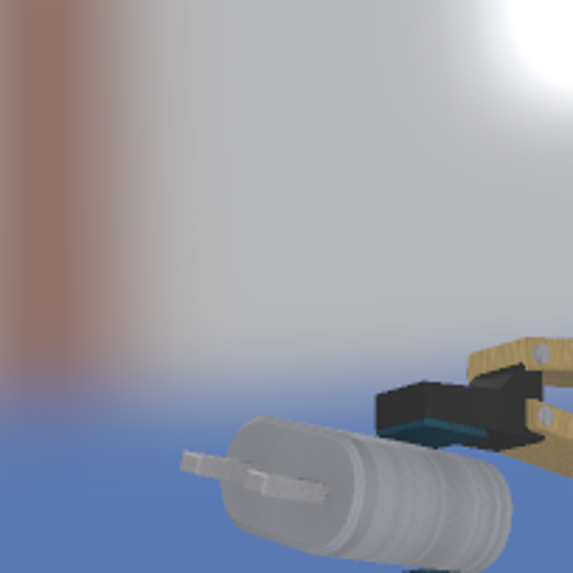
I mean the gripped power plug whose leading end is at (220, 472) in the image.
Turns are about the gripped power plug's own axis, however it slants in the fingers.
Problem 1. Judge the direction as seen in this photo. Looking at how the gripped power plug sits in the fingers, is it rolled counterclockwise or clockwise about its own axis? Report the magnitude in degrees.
Clockwise, 18 deg
